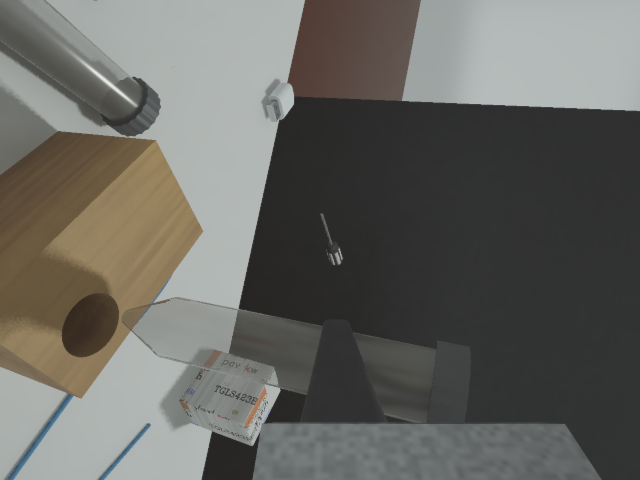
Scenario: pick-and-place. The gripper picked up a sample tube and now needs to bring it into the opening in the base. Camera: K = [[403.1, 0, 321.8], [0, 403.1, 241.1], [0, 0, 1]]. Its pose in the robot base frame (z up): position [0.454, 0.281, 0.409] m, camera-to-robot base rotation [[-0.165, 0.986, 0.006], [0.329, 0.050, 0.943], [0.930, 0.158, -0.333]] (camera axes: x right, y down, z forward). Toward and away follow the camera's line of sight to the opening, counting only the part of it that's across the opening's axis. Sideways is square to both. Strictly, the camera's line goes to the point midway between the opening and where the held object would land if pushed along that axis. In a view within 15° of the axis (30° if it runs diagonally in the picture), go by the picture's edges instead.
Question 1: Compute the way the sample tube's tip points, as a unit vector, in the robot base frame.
[0.03, -0.06, -1.00]
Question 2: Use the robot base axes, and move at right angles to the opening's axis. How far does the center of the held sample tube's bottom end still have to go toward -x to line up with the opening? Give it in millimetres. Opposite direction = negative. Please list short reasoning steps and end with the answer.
Move toward the bottom of the picture ≈ 5.6 mm, along [0.94, -0.34, 0.00]
Move further from the camera ≈ -5.5 mm, along [0.34, 0.94, 0.00]
x: 5.6 × 0.94 + -5.5 × 0.34 = 3.4 mm
Final answer: -3.4
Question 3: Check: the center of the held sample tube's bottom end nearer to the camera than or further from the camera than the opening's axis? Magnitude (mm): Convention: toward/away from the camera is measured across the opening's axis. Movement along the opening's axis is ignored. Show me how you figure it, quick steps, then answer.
Tip at (127, 316), opening at (92, 324)
Gap along the axis ≈ 6.9 mm
Pushed straight in, it lands at (111, 312)
Its miss has a component of 12.5 px further from the camera
Scale that way ≈ 2.27 px/mm
Offset = 12.5 / 2.27 = 5.5 mm
Final answer: 5.5 mm further
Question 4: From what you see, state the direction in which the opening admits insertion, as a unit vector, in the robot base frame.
[0.00, 0.00, -1.00]
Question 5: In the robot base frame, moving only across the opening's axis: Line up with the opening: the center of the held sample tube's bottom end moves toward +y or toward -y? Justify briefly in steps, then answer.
Move toward the bottom of the picture ≈ 5.6 mm, along [0.94, -0.34, 0.00]
Move further from the camera ≈ -5.5 mm, along [0.34, 0.94, 0.00]
y: 5.6 × -0.34 + -5.5 × 0.94 = -7.1 mm
Final answer: -y
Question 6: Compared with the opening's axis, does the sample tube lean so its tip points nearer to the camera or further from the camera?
nearer
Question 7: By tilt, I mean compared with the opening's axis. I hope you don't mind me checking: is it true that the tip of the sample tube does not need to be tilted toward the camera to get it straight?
Yes
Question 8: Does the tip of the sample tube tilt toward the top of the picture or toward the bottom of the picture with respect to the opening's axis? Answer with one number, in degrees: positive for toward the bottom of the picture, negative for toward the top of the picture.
3
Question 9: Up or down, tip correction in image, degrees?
Up 3°
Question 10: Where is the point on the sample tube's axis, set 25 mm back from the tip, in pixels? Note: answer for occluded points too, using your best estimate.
(190, 331)
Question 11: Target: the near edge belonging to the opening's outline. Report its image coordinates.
(66, 317)
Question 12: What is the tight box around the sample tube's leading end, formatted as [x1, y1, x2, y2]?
[121, 309, 132, 324]
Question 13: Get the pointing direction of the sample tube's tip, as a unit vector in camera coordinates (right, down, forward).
[-0.95, -0.14, 0.28]
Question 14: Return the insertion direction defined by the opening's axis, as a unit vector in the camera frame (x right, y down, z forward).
[-0.93, -0.16, 0.33]
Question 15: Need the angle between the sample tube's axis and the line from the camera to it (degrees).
51
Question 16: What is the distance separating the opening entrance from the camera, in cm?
15.6 cm
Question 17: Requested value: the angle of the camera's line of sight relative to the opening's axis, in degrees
45
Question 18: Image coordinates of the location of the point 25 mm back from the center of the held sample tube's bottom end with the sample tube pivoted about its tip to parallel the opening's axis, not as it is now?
(186, 333)
